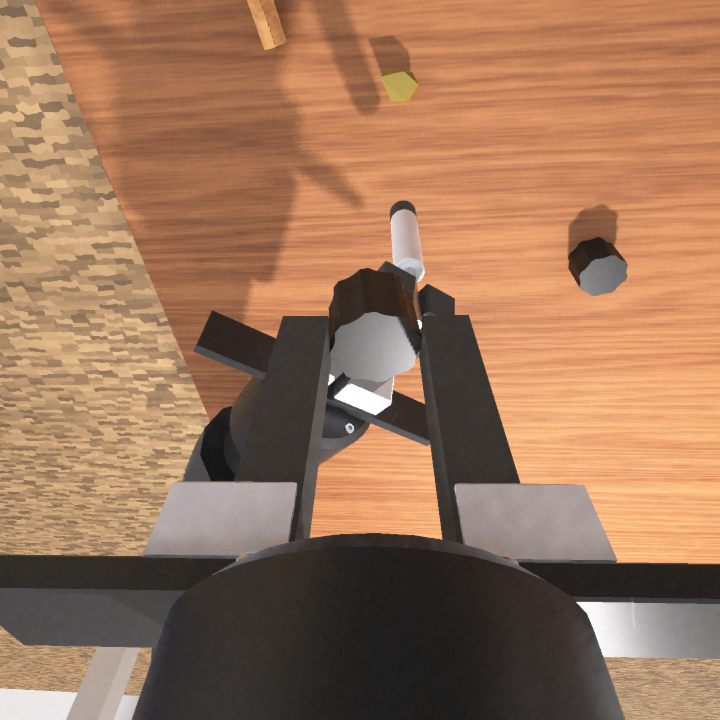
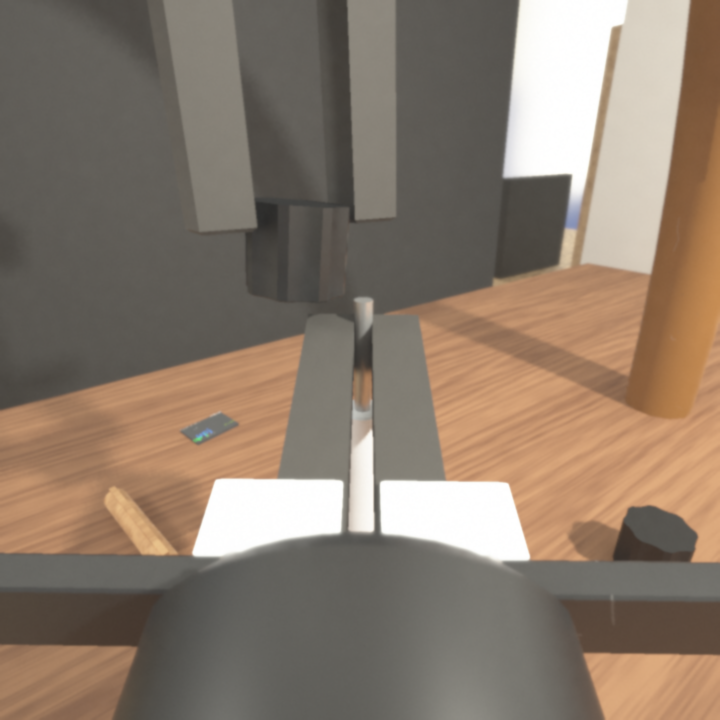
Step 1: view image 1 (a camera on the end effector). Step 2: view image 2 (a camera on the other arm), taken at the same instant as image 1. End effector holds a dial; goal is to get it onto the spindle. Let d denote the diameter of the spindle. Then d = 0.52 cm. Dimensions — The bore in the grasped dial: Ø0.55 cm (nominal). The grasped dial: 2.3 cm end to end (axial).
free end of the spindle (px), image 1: (414, 325)
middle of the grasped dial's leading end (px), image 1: (370, 303)
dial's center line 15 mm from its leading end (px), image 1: (373, 331)
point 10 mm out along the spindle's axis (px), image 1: (416, 343)
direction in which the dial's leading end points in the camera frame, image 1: [-0.06, -0.67, 0.74]
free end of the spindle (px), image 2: (363, 300)
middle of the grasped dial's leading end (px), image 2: (295, 290)
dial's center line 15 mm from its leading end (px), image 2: (296, 235)
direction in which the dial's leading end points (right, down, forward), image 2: [-0.08, 0.92, 0.38]
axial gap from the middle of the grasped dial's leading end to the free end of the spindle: 0.23 cm
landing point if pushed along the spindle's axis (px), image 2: (295, 298)
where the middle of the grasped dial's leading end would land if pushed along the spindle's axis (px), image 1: (370, 299)
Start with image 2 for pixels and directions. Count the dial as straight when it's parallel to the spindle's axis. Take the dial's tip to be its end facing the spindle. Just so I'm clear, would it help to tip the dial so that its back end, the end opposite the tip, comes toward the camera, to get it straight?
Yes
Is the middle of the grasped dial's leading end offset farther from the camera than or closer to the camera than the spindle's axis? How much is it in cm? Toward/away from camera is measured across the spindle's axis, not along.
0.26 cm farther
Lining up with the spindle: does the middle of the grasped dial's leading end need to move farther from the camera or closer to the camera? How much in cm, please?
0.26 cm closer
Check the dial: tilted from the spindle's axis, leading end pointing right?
no
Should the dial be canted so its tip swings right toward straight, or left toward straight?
Right
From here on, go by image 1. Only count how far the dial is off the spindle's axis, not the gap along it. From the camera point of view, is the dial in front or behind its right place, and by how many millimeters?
In front, 12.2 mm
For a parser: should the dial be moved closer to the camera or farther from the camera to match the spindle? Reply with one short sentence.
It should be moved farther from the camera.
